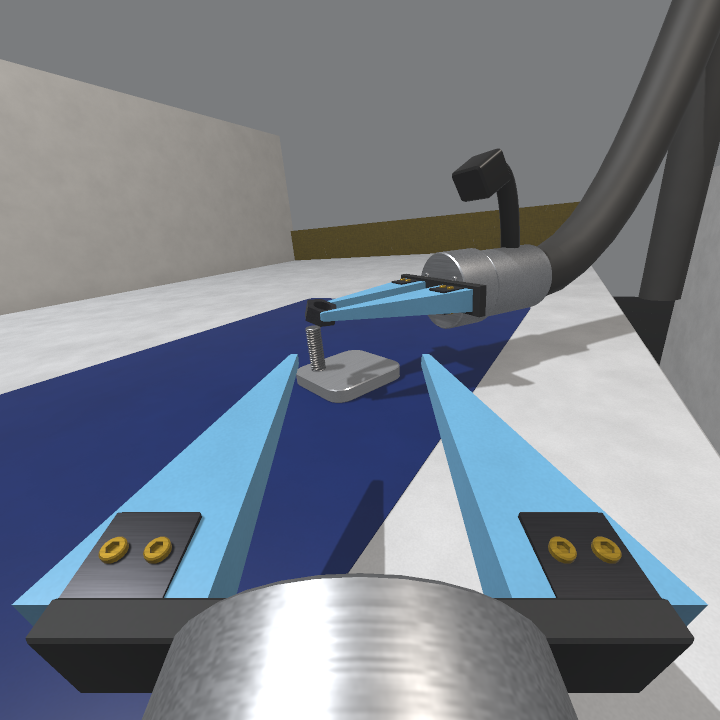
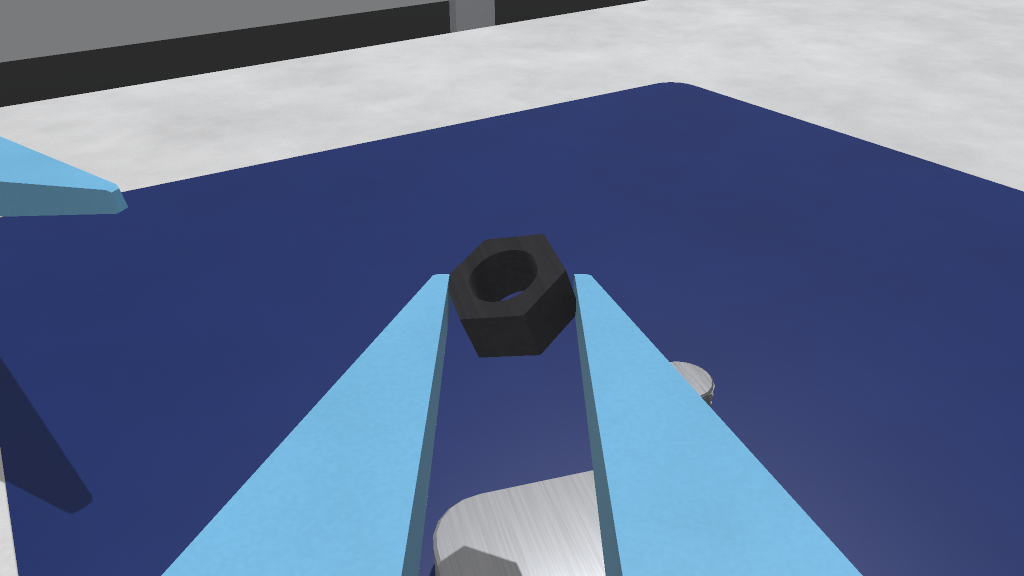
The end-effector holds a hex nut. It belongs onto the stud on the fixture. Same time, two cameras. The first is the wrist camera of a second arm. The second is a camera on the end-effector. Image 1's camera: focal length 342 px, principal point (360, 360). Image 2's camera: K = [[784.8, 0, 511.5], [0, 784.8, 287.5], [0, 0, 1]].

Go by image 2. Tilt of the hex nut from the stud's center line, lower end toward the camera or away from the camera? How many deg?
away, 16°
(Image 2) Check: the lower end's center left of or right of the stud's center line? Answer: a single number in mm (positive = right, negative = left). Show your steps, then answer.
Lower end at (520, 315), stud at (681, 378)
Gap along the axis ≈ 12.3 mm
Pushed straight on, it lands at (520, 371)
Its miss has a component of 161.9 px left
Scale that way ≈ 5.46 px/mm
Offset = 161.9 / 5.46 = 29.7 mm
Answer: -29.7
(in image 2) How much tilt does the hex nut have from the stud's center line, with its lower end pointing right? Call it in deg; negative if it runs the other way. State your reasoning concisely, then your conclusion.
Lower end at (520, 315)
10 mm back along its center line: (503, 275)
If it were straight, that would be at (520, 265)
The difference has a component of 15.2 px left
At about 5.83 px/mm, that's 15.2 / 5.83 = 2.6 mm
Its back end leans asin(2.6 / 10) = 15° that way, so its lower end points right
Answer: 15
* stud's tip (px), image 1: (312, 327)
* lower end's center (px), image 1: (319, 319)
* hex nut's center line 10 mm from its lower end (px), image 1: (322, 305)
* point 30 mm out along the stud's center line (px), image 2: (701, 231)
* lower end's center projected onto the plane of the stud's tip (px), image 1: (321, 337)
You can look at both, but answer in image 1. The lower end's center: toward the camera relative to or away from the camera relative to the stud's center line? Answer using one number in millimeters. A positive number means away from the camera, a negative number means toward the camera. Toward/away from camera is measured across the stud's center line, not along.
-29.2
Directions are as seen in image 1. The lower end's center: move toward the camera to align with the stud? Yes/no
no
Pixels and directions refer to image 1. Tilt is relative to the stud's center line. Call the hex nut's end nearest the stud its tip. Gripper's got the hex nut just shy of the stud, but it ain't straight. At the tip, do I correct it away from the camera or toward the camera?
Toward
